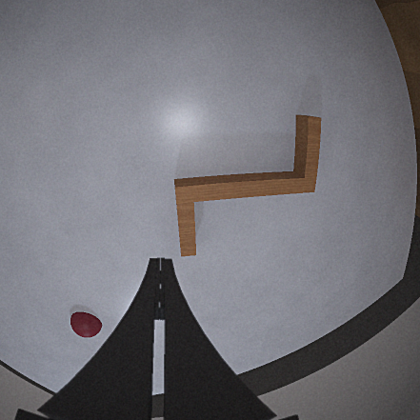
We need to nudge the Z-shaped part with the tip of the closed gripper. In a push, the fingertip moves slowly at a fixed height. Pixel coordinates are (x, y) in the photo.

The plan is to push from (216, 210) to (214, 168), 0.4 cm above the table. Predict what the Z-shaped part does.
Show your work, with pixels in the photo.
In the photo, it goes mostly up.
The center of mass is at (249, 184).
The push's line passes left of the center of mass.
Pushing up, left of the center of mass, turns it clockwise.
Answer: It slides, and turns clockwise by about 15° (seen from above).
